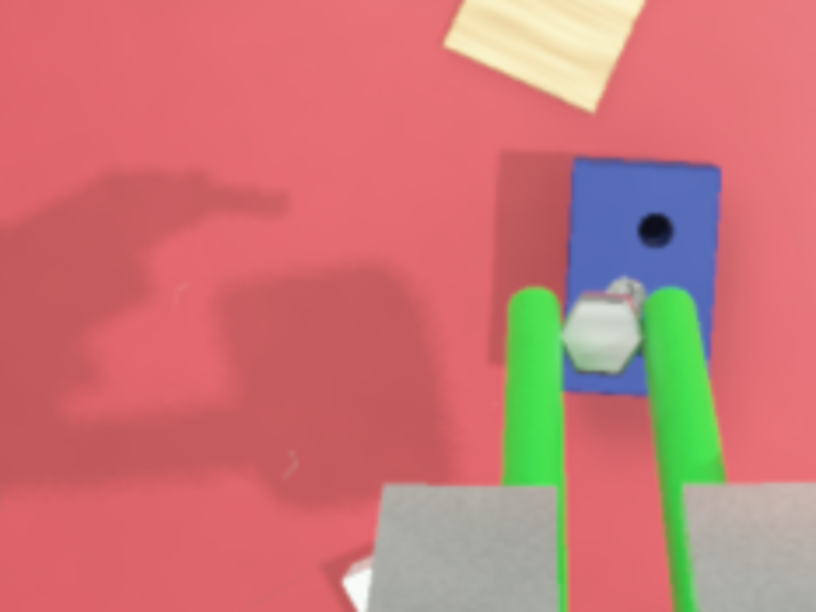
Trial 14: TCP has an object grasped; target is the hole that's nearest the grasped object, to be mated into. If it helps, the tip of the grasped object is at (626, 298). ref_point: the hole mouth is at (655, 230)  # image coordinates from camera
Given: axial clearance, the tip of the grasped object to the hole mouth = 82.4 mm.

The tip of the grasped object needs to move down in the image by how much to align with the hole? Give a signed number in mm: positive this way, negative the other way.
-2
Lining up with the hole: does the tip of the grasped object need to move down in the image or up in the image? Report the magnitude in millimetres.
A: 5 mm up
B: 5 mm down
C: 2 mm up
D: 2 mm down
C
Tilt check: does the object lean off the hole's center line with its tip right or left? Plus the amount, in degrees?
Right, 5°
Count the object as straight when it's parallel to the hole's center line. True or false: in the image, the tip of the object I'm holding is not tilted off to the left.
True
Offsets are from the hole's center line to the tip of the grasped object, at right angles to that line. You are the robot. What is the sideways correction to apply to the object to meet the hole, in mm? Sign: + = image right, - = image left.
+7 mm
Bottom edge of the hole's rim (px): (655, 249)
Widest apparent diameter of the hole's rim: 36 px
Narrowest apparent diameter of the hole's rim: 36 px
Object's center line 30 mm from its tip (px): (606, 327)
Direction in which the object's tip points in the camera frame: [0.14, -0.05, 0.99]
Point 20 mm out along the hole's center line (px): (659, 240)
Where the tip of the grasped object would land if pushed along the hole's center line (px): (621, 240)
